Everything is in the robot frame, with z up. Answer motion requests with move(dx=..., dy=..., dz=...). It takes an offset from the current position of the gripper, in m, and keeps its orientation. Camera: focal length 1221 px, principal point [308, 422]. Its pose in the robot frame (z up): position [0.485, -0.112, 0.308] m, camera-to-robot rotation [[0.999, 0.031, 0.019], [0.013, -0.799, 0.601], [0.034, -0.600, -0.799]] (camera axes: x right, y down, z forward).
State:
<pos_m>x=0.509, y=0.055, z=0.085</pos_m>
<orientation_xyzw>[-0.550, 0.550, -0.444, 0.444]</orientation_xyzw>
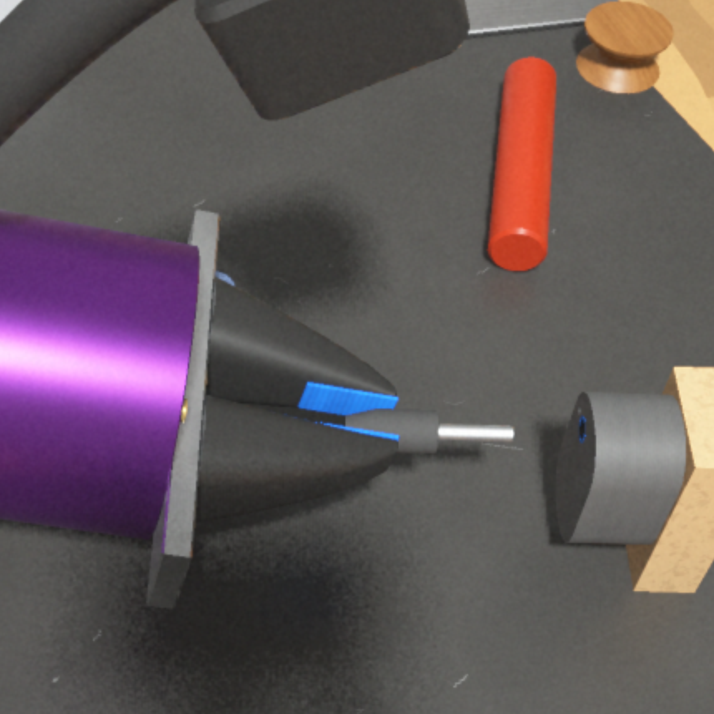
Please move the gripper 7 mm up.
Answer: move(dx=0.000, dy=0.000, dz=0.007)
